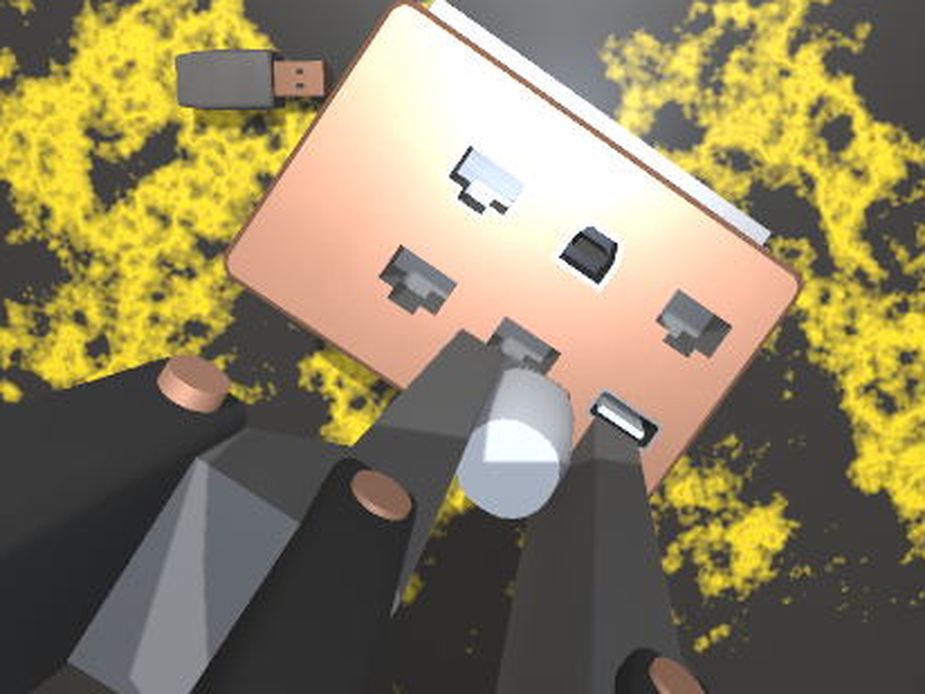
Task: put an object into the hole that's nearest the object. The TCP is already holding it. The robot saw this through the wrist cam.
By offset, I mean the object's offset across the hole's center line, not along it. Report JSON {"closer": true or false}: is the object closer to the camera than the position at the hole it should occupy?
{"closer": false}

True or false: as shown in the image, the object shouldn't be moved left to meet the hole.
False

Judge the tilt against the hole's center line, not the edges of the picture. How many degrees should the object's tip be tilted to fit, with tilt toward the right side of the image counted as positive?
-3°

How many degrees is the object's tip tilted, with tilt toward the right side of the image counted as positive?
3°
